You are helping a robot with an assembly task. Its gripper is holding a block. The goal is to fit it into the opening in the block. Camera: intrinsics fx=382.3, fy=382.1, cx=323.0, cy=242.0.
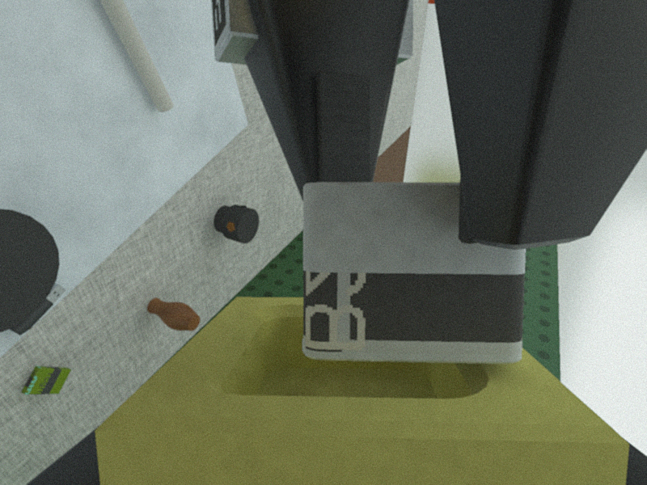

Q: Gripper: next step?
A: Swing the block's rear end 4 degrees closer to the camera, pivoting on its leading end. Shift the block 8.3 mm left. Then slide it straight in.

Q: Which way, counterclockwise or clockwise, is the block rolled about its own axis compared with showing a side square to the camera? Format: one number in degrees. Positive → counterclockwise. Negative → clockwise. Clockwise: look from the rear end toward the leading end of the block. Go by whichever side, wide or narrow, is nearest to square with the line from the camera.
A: 9

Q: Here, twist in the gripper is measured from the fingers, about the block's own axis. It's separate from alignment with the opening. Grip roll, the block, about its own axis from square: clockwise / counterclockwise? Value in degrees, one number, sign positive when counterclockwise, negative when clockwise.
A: -27

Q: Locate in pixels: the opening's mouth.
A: (344, 337)

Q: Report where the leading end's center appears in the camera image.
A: (397, 330)

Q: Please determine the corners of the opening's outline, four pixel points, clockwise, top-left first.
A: (266, 307), (426, 307), (482, 390), (209, 385)

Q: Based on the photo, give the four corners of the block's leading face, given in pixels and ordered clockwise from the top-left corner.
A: (315, 308), (458, 310), (529, 365), (300, 360)

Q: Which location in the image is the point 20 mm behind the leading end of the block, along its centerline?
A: (399, 202)

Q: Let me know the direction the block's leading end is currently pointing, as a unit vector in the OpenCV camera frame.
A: [0.00, 1.00, 0.06]

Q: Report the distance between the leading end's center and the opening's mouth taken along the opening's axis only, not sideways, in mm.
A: 1.2 mm

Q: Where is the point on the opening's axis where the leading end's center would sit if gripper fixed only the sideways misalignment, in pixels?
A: (344, 329)

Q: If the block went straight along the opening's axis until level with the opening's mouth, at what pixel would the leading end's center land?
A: (397, 337)

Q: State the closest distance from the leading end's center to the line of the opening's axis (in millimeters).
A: 8.3 mm
